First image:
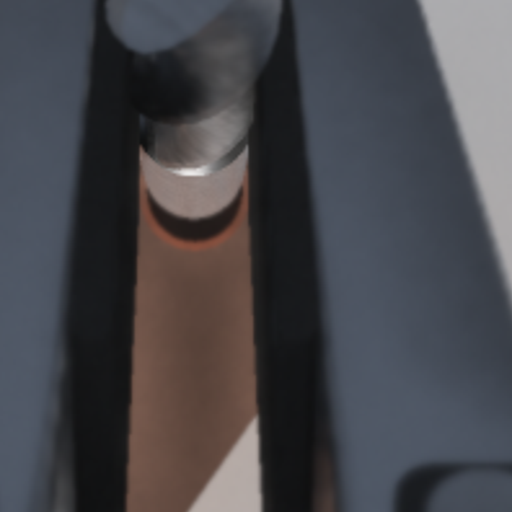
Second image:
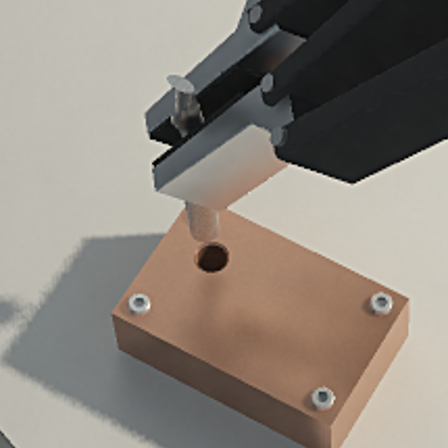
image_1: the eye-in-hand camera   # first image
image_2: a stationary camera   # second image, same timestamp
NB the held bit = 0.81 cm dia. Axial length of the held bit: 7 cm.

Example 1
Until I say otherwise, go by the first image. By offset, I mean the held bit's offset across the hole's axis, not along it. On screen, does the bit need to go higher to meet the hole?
No
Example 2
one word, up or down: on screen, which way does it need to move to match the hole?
down
